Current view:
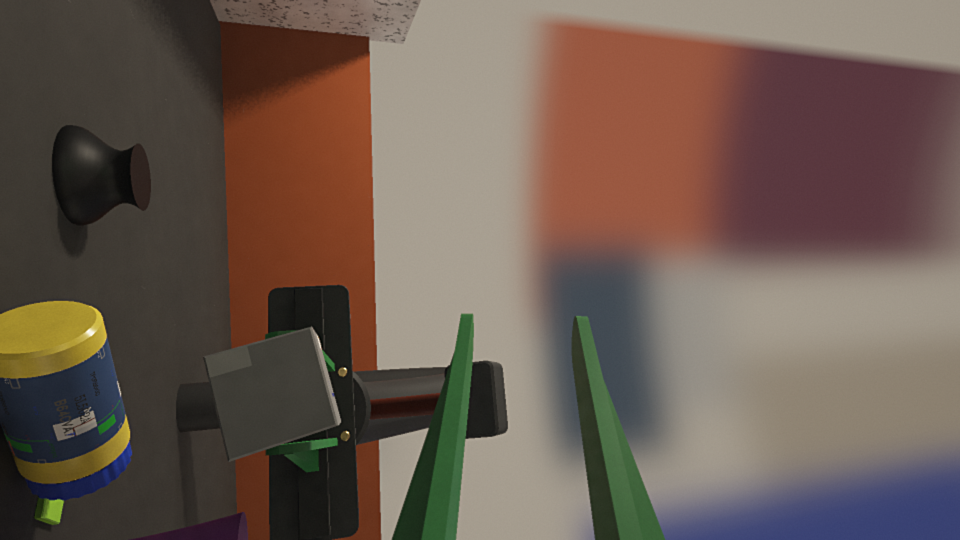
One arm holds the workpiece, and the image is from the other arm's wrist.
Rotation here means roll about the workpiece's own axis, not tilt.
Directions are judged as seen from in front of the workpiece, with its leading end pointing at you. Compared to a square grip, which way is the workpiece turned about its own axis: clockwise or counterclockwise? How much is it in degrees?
13° counterclockwise
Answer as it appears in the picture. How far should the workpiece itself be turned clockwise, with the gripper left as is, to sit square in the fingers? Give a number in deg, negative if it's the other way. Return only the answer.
13
